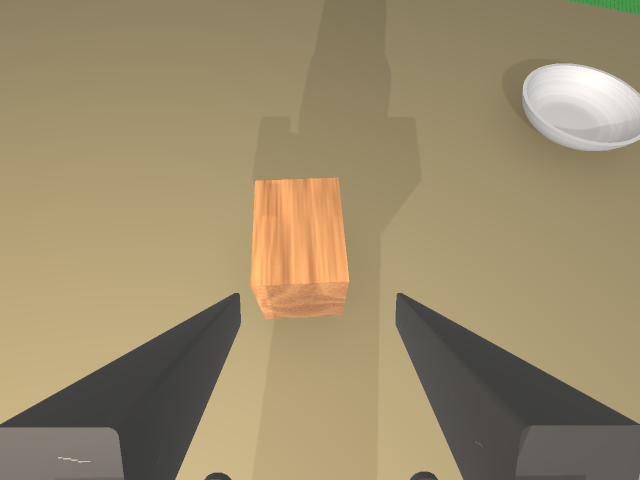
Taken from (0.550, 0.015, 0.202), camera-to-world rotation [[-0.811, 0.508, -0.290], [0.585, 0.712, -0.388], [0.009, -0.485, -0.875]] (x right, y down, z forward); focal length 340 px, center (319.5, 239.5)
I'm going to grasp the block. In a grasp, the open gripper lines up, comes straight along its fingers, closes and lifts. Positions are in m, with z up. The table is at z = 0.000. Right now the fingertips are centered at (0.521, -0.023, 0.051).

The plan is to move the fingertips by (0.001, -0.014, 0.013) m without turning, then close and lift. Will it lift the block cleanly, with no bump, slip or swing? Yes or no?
No
